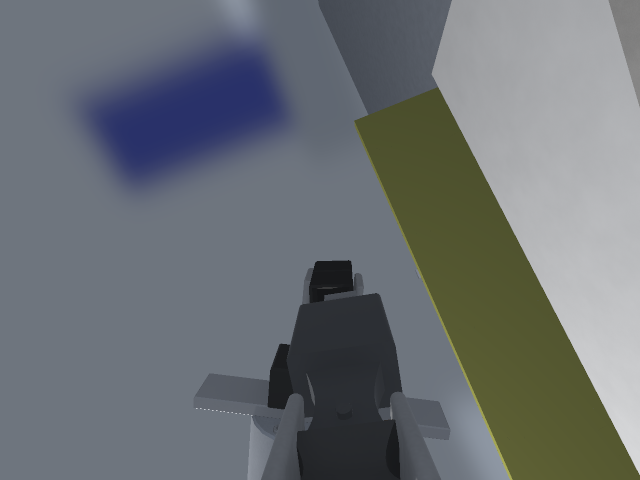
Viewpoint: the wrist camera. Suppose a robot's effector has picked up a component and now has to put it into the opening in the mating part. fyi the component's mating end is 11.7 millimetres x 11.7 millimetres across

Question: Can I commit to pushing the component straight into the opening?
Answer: No. Turn the component 7.4° clockwise, as seen from its rear end. Move the component 4.1 mm to the left. Then guide it straight in.
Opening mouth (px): (331, 305)
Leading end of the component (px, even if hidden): (342, 306)
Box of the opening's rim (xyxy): [313, 288, 349, 321]
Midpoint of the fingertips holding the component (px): (348, 437)
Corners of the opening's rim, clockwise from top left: (313, 289), (348, 288), (349, 320), (315, 321)
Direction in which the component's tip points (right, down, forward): [0.04, -0.23, 0.97]
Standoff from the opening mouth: 2.0 mm
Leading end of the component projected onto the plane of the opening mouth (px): (342, 304)
